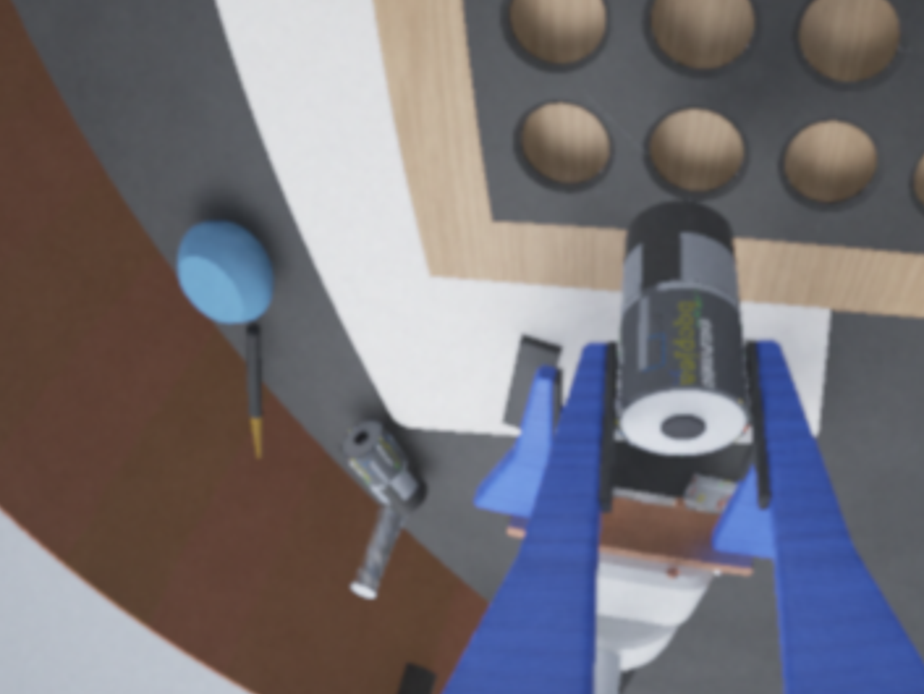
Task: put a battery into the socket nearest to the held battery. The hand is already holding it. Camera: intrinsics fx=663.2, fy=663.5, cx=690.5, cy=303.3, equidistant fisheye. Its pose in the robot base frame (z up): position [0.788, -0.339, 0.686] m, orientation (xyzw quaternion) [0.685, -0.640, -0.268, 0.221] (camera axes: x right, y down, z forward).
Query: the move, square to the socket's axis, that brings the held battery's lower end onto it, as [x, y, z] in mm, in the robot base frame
[3.0, -0.8, 0.0]
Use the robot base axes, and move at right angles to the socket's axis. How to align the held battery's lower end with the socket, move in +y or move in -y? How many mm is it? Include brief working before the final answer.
Move right ≈ 0.5 mm, along [-0.11, -0.99, 0.00]
Move away from the camera ≈ -3.1 mm, along [-0.99, 0.11, 0.00]
y: 0.5 × -0.99 + -3.1 × 0.11 = -0.8 mm
=> 0.8 mm -y
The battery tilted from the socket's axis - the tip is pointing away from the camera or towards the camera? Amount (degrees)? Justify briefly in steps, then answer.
Tip at (679, 241)
50 mm back along its center line: (683, 424)
If it were straight, that would be at (652, 399)
The difference has a component of 23.1 px away from the camera
At about 3.43 px/mm, that's 23.1 / 3.43 = 6.7 mm
Its rear end leans asin(6.7 / 50) = 8° that way, so its tip points towards the camera
=> 8 degrees towards
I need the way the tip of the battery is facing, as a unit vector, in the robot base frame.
[0.15, 0.12, -0.98]
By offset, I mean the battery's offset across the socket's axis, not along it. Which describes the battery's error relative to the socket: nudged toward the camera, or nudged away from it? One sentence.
It's nudged away from the camera.
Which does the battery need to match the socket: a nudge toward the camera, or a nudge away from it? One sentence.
It needs a nudge toward the camera.
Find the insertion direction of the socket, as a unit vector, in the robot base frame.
[0.00, 0.00, -1.00]
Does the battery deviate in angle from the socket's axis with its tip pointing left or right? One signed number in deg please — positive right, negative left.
-8
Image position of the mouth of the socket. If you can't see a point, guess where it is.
(695, 155)
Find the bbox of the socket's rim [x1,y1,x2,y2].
[649, 112, 743, 195]
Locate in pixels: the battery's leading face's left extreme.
(624, 236)
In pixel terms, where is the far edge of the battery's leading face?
(672, 277)
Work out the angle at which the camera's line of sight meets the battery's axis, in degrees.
44
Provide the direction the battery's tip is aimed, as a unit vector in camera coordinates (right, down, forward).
[-0.03, -0.76, 0.65]
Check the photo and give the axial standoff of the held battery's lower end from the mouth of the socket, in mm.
38.2
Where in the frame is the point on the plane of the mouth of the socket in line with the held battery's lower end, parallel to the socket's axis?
(692, 164)
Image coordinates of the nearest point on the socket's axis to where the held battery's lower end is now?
(683, 230)
